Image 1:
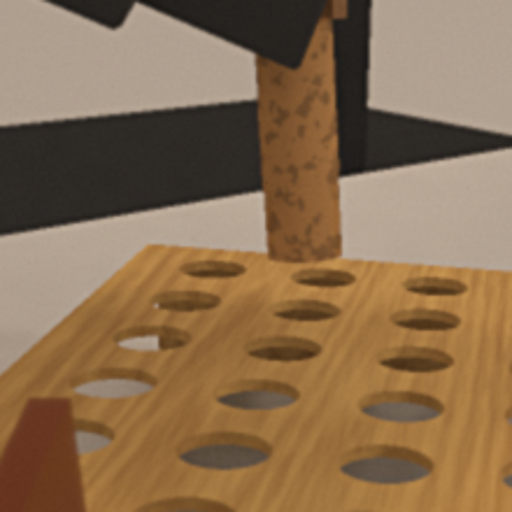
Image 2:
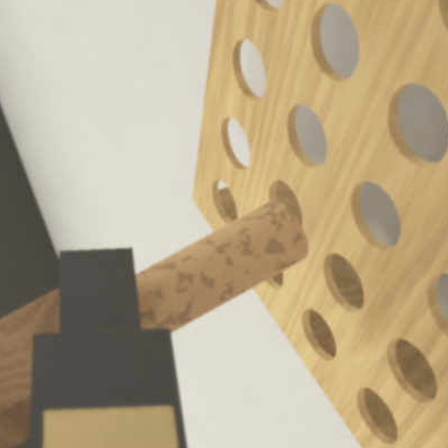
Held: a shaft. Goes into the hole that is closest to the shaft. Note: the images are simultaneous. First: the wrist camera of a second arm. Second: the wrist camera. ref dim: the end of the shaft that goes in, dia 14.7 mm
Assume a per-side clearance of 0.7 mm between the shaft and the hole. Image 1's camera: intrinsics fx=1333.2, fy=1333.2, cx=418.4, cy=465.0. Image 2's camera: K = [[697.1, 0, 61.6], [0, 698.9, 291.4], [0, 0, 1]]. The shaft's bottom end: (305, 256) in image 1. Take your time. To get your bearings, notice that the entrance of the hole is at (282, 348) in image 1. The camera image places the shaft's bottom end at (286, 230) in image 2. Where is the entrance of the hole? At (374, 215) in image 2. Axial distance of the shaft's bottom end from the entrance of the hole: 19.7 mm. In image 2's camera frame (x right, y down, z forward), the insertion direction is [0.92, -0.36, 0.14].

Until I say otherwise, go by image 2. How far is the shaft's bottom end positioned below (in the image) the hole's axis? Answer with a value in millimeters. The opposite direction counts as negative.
-4.2
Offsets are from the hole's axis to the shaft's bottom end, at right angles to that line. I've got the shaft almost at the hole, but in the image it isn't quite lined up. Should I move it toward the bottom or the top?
bottom
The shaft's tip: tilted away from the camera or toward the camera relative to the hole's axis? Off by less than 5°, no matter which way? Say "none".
none
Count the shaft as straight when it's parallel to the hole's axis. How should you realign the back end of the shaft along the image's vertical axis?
Tilt it up
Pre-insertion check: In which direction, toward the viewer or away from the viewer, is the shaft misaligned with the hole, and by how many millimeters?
Away from the viewer, 1.4 mm
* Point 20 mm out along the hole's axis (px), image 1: (284, 252)
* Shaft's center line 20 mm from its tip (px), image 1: (299, 152)
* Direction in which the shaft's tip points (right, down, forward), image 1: [0.03, 0.95, 0.31]
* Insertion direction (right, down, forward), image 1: [-0.05, 0.91, 0.40]
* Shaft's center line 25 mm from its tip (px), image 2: (189, 283)
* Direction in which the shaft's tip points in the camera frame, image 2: [0.88, -0.47, 0.12]
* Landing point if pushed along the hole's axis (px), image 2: (363, 199)
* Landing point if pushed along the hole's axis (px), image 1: (303, 351)
